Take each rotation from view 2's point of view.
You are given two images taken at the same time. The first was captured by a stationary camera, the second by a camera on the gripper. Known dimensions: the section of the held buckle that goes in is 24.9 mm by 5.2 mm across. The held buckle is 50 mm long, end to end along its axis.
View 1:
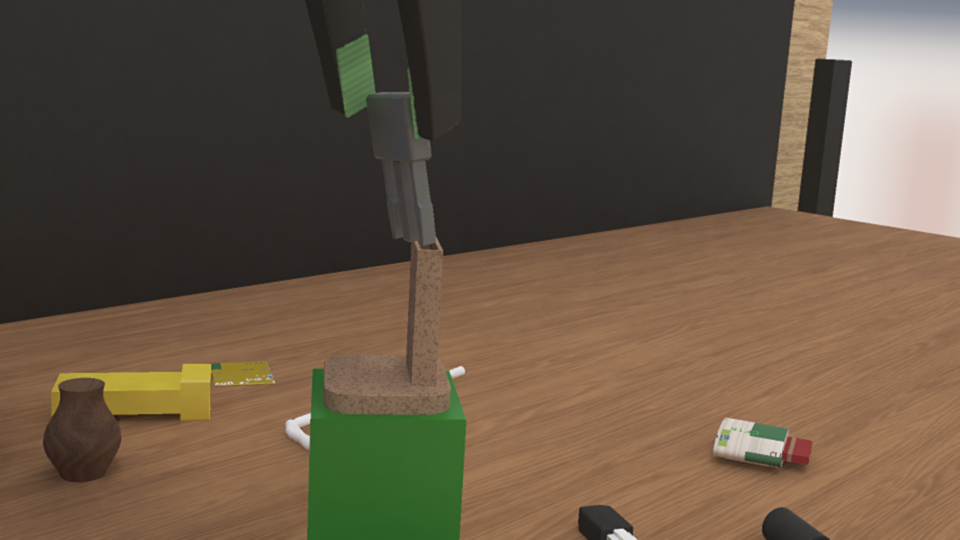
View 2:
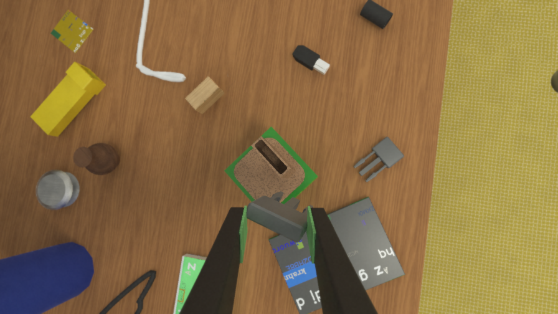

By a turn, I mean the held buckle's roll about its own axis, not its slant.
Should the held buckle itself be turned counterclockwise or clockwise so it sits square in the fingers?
Counterclockwise

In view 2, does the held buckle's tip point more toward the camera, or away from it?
Away
